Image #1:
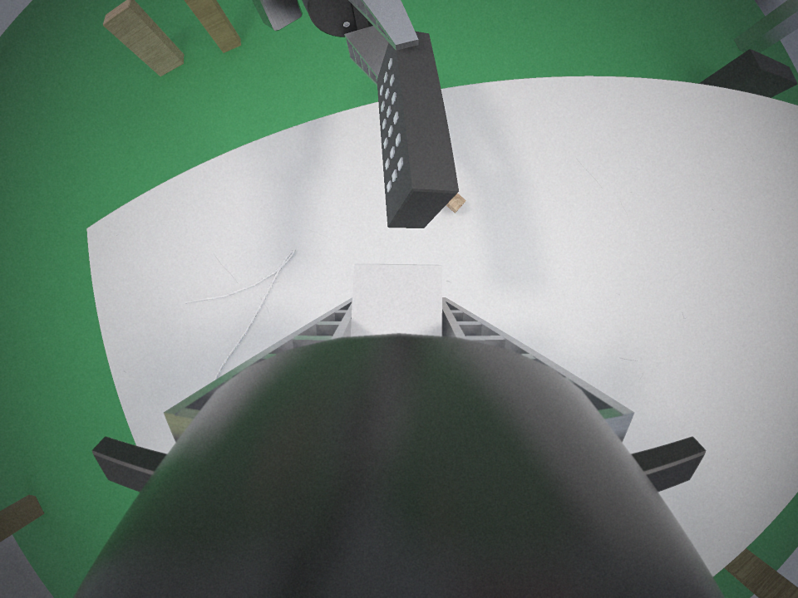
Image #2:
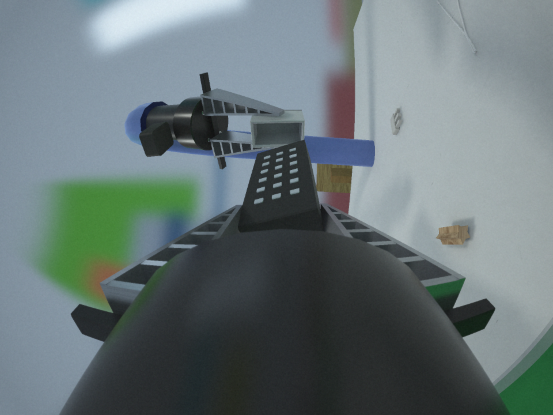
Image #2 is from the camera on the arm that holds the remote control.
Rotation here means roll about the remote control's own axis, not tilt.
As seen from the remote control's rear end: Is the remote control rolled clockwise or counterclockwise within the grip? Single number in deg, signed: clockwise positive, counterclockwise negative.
-17

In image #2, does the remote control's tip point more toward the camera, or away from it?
Away

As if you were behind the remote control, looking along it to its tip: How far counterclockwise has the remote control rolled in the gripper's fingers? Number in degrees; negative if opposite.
17
